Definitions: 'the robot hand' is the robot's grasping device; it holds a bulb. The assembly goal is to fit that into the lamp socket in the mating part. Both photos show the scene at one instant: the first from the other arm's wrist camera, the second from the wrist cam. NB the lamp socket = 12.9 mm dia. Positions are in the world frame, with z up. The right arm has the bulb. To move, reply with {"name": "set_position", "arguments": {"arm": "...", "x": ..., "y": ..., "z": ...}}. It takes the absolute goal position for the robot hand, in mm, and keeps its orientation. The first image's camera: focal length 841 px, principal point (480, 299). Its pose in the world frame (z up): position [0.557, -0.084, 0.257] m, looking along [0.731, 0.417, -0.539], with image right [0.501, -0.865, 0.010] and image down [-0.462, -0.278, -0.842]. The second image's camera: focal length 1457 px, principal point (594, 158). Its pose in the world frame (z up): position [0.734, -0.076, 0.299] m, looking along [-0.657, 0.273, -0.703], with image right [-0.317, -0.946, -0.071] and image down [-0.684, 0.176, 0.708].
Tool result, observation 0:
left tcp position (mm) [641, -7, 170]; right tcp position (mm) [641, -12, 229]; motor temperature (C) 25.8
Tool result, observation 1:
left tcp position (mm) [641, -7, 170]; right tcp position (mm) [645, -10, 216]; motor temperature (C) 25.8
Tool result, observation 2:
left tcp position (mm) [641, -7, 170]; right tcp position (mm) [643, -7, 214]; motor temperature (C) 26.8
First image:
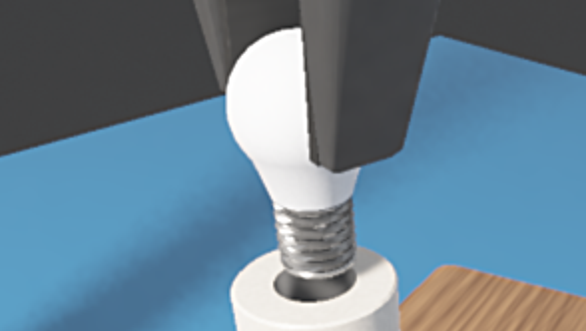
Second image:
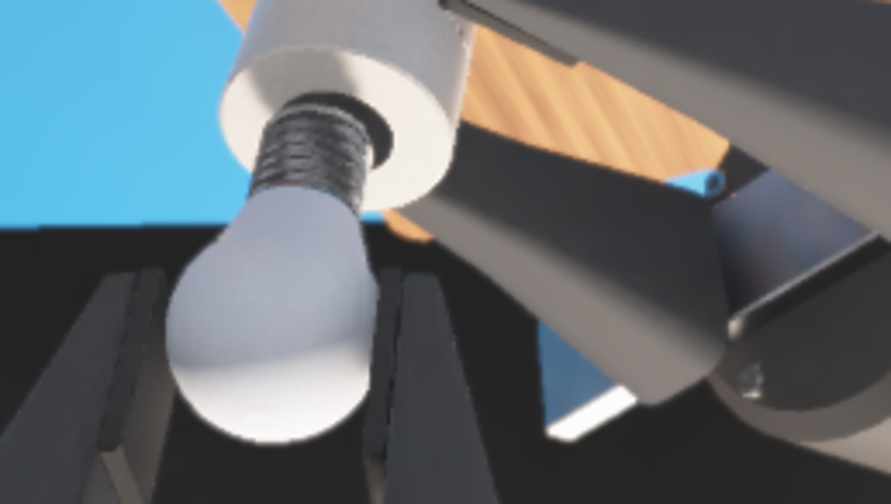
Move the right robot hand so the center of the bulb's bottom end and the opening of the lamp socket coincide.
{"name": "set_position", "arguments": {"arm": "right", "x": 641, "y": -7, "z": 211}}
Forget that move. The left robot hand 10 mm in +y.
{"name": "set_position", "arguments": {"arm": "left", "x": 641, "y": 3, "z": 170}}
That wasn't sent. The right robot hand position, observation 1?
[645, -10, 216]
